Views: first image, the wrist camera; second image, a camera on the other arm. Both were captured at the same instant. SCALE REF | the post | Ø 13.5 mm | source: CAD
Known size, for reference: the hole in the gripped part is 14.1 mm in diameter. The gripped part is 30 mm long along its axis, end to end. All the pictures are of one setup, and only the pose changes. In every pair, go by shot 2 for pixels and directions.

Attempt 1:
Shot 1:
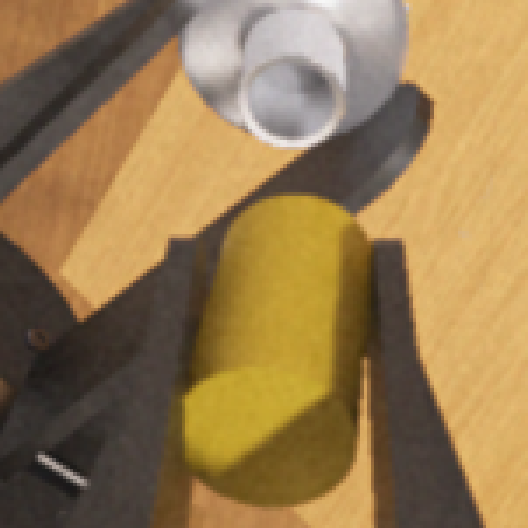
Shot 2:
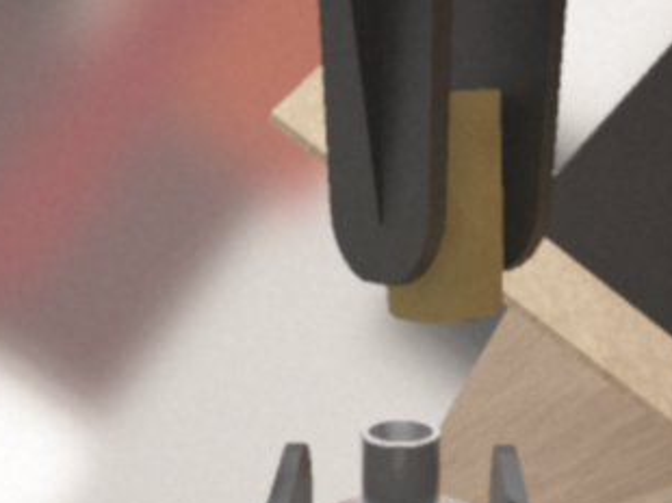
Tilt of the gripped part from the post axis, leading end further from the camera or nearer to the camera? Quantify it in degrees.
3° further

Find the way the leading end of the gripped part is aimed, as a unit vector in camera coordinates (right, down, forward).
[0.06, 0.93, 0.36]

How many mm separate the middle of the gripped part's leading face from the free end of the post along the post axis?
21.7 mm

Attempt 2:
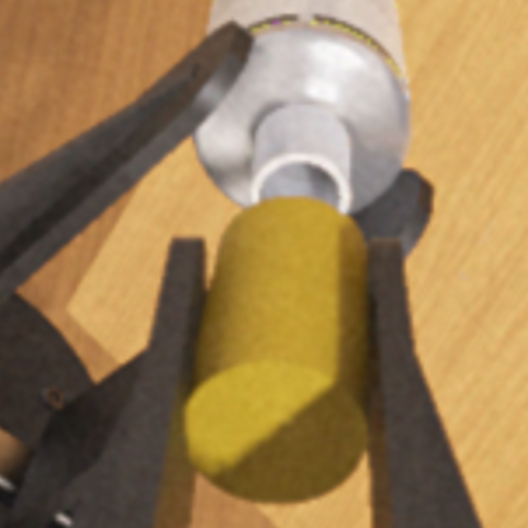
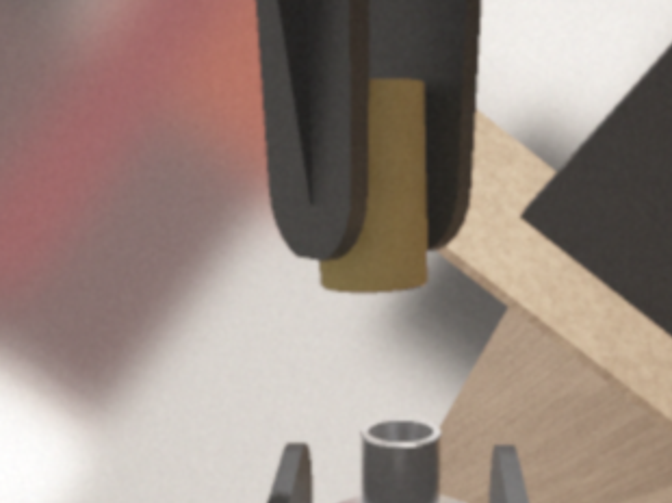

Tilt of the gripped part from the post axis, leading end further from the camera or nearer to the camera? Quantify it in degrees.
1° further

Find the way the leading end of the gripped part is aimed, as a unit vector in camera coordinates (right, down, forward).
[0.03, 0.95, 0.32]

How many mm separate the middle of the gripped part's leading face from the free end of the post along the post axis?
23.7 mm

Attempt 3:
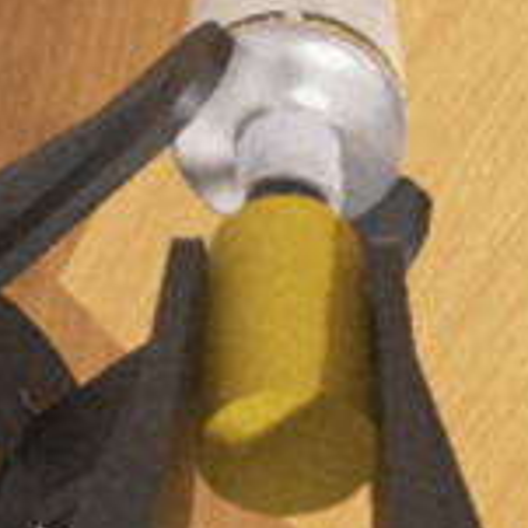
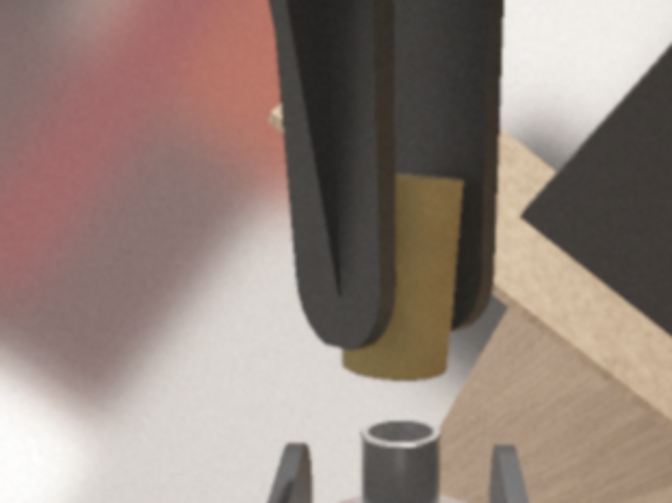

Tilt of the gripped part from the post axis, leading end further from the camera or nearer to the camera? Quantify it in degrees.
0°

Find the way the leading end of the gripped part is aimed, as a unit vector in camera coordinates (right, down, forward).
[-0.07, 0.95, 0.31]

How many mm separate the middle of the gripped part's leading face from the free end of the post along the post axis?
10.7 mm

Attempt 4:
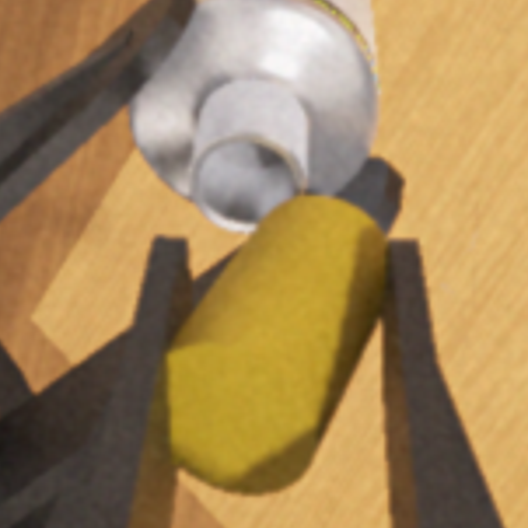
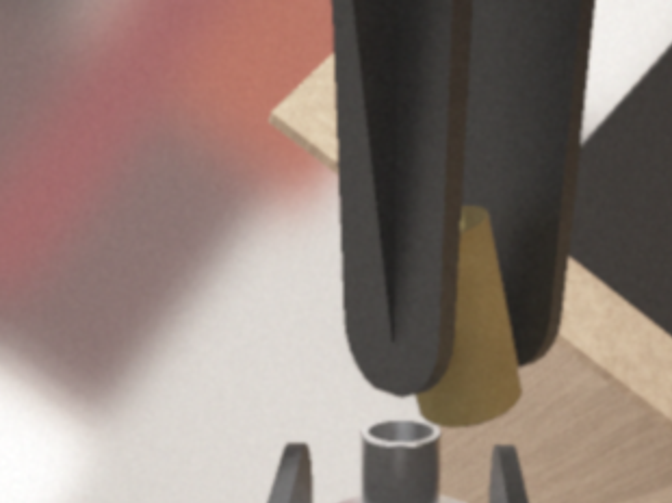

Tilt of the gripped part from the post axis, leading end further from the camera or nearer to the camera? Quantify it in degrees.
11° further

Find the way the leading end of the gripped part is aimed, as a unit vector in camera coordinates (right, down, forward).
[0.23, 0.85, 0.47]

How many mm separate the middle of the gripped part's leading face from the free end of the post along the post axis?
5.2 mm
